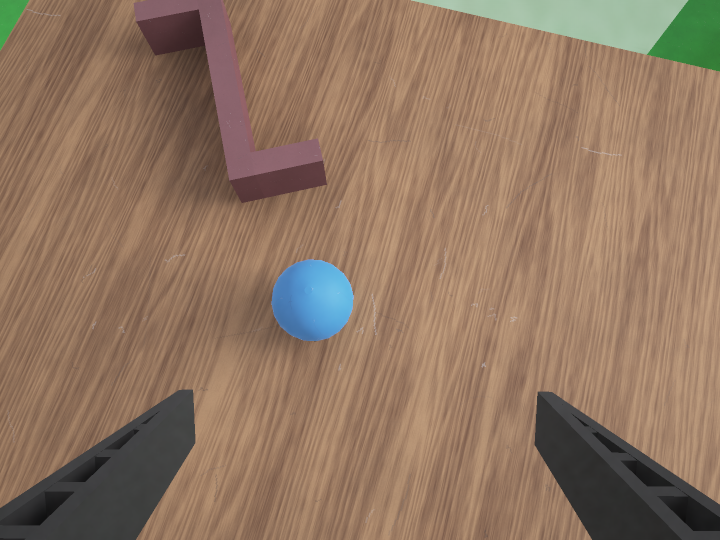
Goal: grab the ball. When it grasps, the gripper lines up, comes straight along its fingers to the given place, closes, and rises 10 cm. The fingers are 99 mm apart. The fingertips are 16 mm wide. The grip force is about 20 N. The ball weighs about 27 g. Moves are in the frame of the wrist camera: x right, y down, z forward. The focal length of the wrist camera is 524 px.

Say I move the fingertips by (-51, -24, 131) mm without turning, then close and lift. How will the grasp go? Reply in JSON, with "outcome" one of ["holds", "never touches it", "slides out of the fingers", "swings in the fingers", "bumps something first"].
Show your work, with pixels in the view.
Open fingertips: (175, 305) and (359, 306)
Their height above the table: 25 mm
Way in: clear.
The fingers overlap it by 18 mm from their tips.
Width at the pads: 42 mm
Once gripped, the pads press on it about 10° from head-on.
Weight: about 27 g
Center of mass: (312, 300)
The pads can hold that.
Answer: {"outcome": "holds"}
